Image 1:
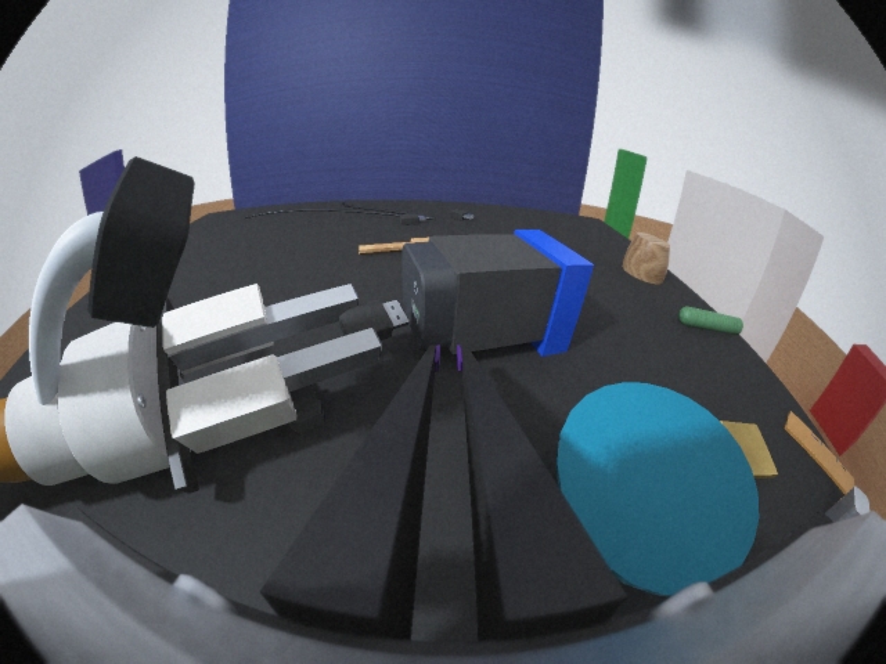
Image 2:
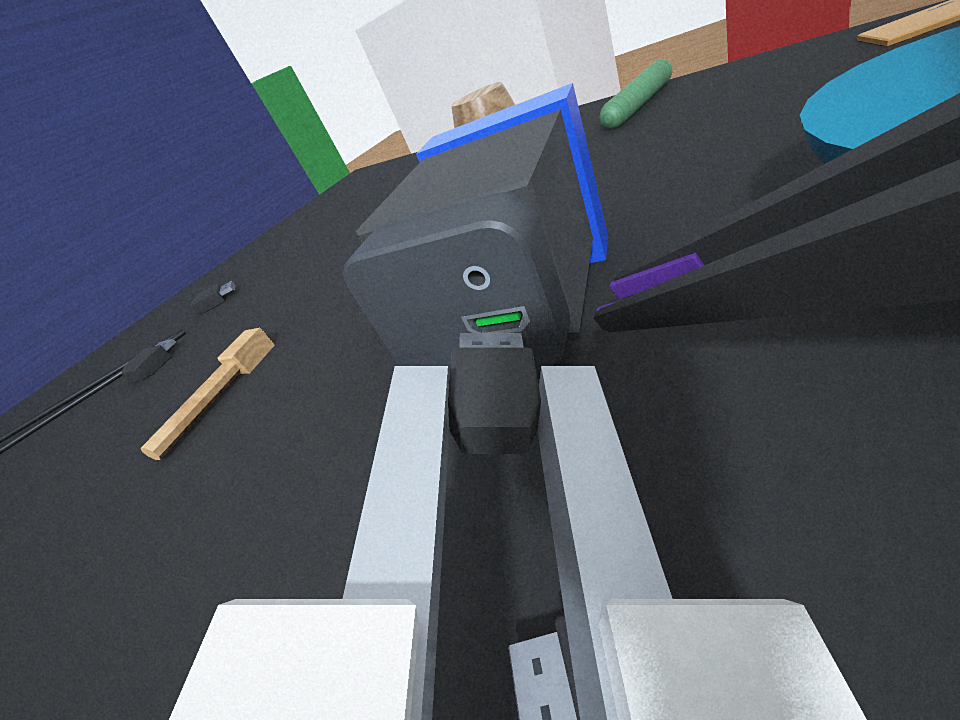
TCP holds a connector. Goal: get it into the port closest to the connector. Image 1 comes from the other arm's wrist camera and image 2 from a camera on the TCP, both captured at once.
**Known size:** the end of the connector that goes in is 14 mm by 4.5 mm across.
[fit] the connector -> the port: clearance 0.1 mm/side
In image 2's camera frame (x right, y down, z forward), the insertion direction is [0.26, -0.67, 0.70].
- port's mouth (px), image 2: (496, 322)
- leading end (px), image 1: (402, 313)
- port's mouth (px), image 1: (415, 311)

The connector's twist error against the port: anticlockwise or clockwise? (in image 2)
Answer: The twist error is clockwise.

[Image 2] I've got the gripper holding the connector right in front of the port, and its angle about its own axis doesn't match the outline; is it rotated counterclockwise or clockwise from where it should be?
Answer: It's rotated 22° clockwise from where it should be.
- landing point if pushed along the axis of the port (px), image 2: (496, 322)
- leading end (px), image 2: (490, 340)
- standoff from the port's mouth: 6.4 mm

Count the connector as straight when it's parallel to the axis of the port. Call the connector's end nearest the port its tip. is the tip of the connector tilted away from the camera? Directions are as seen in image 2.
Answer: yes
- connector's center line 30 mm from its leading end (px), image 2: (495, 439)
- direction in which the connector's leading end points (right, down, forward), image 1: [0.84, -0.28, 0.47]

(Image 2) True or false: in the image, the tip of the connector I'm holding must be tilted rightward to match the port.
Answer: True
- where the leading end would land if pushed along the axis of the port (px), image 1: (415, 311)
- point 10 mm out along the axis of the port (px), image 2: (486, 350)
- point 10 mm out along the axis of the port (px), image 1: (395, 314)
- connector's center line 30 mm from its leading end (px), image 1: (344, 330)

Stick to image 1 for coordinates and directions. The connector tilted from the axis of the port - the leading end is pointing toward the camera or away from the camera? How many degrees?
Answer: away, 14°

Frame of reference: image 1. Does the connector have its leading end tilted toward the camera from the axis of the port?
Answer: no
